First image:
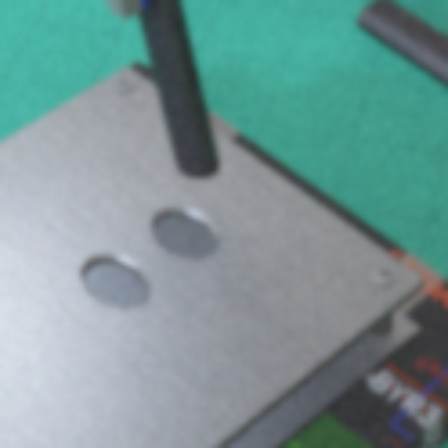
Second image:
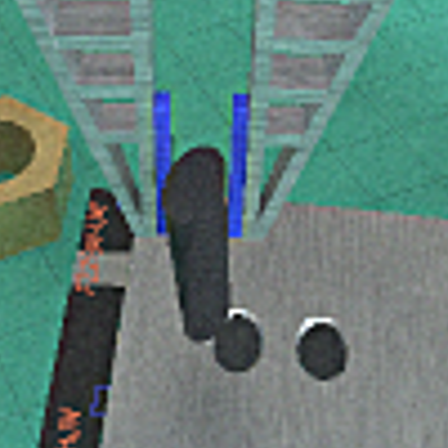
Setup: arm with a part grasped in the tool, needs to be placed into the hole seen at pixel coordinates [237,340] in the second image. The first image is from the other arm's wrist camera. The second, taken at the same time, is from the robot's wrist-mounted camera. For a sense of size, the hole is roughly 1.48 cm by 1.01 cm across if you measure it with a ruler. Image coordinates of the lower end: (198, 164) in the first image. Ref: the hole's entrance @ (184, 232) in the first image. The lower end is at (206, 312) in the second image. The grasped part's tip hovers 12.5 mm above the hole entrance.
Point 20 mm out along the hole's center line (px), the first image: (181, 161)
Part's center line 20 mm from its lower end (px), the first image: (176, 75)
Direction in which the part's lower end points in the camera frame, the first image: [0.20, 0.87, 0.46]
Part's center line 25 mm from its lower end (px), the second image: (201, 265)
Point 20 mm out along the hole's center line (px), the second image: (243, 279)
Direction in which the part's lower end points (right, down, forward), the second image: [0.02, 0.27, 0.96]
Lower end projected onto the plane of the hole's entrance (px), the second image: (204, 348)
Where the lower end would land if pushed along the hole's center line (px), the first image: (199, 208)
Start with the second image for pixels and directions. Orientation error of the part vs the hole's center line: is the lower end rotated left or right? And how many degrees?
2° right
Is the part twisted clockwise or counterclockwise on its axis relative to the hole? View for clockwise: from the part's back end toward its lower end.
Clockwise
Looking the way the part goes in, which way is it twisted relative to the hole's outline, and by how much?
Clockwise, 19°
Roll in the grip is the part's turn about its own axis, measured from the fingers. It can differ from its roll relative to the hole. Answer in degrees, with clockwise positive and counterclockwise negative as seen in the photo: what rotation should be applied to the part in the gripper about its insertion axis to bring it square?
-23°
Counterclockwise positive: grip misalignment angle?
-23°
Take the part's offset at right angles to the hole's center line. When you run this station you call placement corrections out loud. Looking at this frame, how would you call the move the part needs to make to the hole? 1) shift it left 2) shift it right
2
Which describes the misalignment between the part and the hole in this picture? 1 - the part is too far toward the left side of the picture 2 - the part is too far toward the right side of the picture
1
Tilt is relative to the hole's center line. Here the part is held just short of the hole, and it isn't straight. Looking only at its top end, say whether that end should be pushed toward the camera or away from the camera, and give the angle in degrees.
Away from the camera, 18°
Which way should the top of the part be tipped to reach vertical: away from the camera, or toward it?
away
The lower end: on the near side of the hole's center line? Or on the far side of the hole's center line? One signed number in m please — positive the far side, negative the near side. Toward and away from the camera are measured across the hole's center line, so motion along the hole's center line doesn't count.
-0.0028
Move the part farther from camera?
Yes
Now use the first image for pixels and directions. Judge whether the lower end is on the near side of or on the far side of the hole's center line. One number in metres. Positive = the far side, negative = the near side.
0.0065
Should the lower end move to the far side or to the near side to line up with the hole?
Near side
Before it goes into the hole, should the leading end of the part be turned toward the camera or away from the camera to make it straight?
away
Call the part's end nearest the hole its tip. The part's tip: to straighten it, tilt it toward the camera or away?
Away, by 16°.
